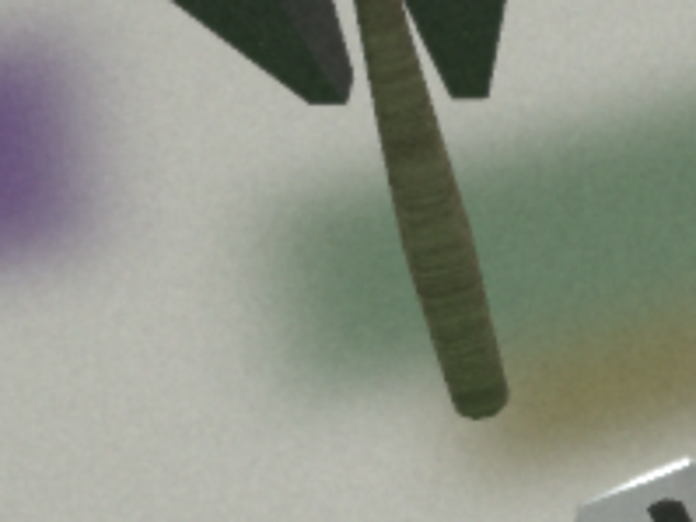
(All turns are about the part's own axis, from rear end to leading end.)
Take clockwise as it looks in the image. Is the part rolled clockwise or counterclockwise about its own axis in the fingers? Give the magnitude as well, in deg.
Counterclockwise, 19 degrees
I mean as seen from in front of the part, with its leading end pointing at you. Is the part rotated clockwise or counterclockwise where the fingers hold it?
Clockwise
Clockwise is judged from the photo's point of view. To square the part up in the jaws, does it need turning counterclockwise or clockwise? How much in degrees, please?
Clockwise, 19 degrees
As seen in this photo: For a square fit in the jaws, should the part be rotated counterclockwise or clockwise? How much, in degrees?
Clockwise, 19 degrees
